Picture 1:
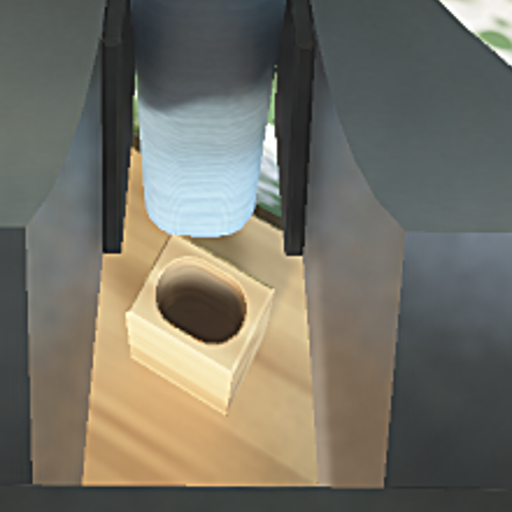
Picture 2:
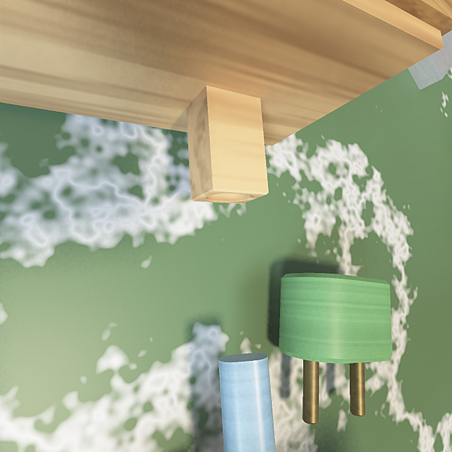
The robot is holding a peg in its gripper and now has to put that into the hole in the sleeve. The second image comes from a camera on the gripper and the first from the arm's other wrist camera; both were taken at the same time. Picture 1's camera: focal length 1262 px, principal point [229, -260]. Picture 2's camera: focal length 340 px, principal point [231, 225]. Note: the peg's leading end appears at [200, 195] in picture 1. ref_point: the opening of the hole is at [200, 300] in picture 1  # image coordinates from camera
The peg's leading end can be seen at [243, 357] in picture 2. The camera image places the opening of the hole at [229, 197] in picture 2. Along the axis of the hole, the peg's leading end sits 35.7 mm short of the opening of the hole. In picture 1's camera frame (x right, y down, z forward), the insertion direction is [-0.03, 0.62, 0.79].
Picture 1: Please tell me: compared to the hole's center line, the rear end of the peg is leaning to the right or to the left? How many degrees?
0°

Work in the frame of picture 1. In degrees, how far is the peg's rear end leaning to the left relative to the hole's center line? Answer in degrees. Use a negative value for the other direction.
0

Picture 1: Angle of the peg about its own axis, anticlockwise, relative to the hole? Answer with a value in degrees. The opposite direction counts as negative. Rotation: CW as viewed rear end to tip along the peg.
28

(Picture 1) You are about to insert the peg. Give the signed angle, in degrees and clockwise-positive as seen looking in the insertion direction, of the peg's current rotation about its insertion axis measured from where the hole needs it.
-28°

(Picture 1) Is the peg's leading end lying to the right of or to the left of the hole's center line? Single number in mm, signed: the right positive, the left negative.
-0.5

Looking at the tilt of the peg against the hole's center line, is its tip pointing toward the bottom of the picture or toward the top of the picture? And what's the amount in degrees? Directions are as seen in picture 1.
1° up

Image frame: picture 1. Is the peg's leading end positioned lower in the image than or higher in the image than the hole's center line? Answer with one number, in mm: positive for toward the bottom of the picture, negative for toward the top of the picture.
-0.6

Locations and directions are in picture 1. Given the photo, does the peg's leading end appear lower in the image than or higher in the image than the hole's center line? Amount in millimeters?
0.6 mm higher
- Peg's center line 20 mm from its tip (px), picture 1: [203, 122]
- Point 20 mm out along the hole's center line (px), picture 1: [203, 250]
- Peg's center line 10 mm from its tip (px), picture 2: [246, 406]
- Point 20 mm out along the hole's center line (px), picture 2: [235, 285]
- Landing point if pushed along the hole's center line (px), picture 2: [231, 198]
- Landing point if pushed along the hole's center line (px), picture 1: [196, 294]
